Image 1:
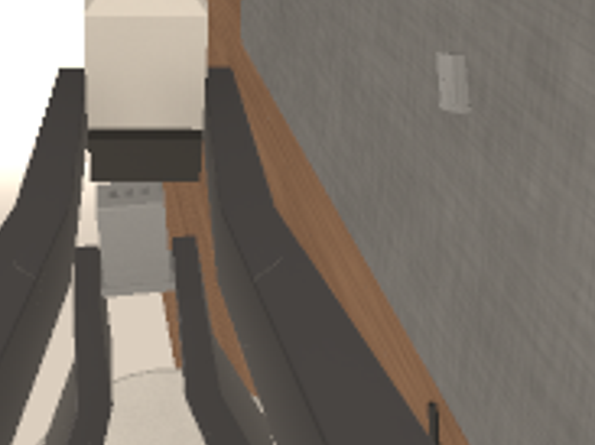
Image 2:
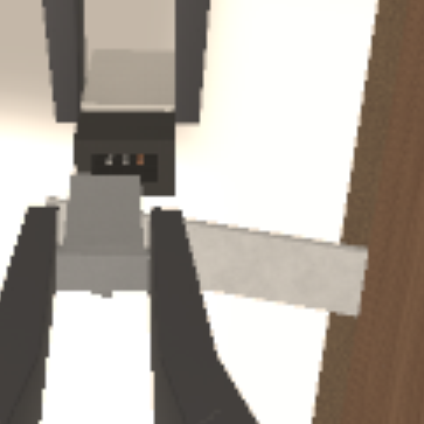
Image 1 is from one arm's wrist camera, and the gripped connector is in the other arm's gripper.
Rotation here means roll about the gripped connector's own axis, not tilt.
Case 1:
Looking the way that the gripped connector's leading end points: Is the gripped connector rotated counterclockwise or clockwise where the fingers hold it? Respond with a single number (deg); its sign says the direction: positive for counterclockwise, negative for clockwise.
0
